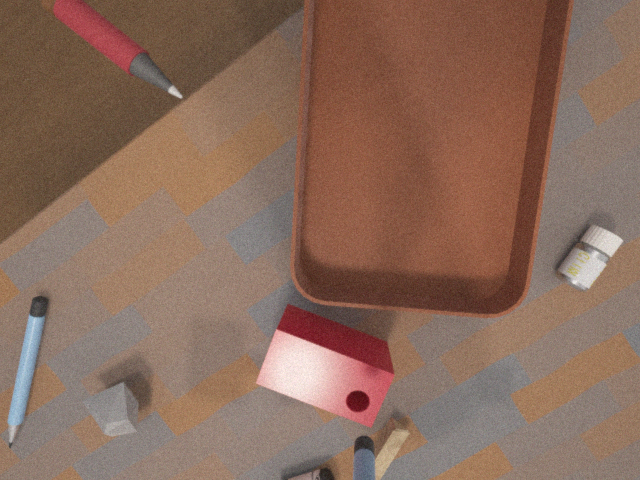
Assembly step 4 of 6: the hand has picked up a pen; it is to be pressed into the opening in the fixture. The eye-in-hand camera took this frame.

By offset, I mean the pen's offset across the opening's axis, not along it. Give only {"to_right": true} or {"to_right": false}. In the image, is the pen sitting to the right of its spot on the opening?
{"to_right": true}
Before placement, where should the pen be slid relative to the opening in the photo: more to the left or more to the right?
It should be slid more to the left.
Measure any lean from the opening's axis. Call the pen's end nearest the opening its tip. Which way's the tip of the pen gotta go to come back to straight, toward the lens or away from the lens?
Toward
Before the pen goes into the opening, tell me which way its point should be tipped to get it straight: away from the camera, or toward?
Toward
